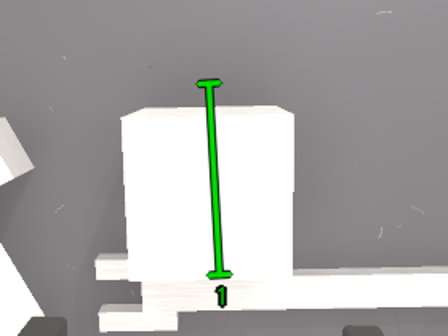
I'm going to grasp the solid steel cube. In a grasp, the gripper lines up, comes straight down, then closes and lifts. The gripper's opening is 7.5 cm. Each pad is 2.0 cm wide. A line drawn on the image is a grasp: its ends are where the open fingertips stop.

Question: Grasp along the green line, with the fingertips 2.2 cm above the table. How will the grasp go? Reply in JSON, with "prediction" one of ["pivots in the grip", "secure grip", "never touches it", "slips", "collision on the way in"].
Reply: {"prediction": "secure grip"}
